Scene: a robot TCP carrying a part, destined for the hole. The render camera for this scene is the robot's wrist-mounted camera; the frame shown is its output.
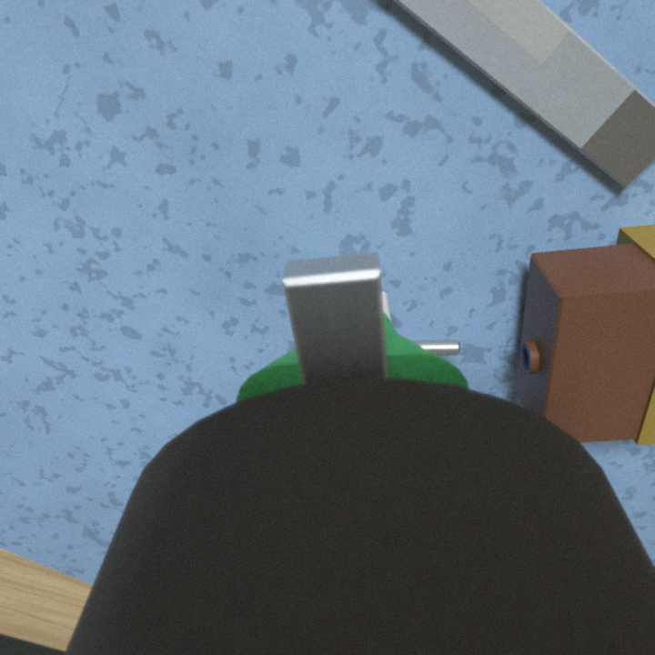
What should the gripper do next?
Tilt the part's back end 4 degrees down in the image and 6 degrees toward the camera, pivoting on its tip. Move the part 3.9 mm down in the image and 2.2 mm away from the camera. Then slide it straight in.

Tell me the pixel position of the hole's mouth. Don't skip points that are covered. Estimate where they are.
(525, 357)

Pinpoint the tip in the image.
(460, 347)

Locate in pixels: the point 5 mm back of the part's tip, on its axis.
(440, 347)

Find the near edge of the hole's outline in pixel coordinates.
(528, 357)

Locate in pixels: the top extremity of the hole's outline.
(524, 348)

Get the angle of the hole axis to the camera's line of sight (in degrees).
74 degrees

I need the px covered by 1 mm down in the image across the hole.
3.8

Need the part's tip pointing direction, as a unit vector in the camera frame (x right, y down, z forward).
[0.98, -0.02, -0.19]

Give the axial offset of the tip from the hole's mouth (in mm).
16.9 mm

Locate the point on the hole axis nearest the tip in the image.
(460, 362)

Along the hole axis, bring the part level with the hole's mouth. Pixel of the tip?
(526, 342)
